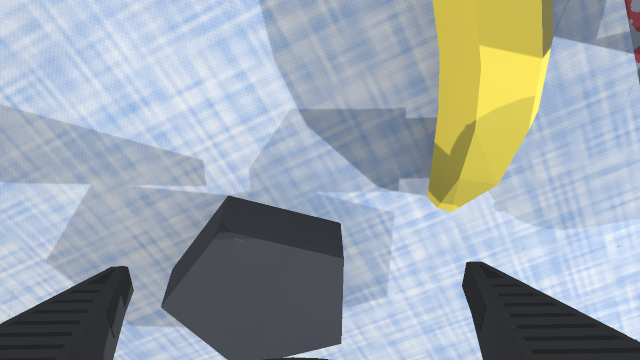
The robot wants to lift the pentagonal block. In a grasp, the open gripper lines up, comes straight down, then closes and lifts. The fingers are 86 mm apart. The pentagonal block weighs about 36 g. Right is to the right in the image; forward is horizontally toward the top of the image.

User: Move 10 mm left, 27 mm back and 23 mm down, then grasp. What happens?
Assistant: It's held firmly, and lifts cleanly.

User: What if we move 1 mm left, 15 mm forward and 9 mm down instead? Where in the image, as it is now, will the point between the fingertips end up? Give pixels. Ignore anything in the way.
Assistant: [294, 209]

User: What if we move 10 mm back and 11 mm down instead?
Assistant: [299, 274]

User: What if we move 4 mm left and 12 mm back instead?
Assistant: [286, 308]

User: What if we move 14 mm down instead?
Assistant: [299, 241]

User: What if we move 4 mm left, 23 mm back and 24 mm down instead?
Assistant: [288, 278]
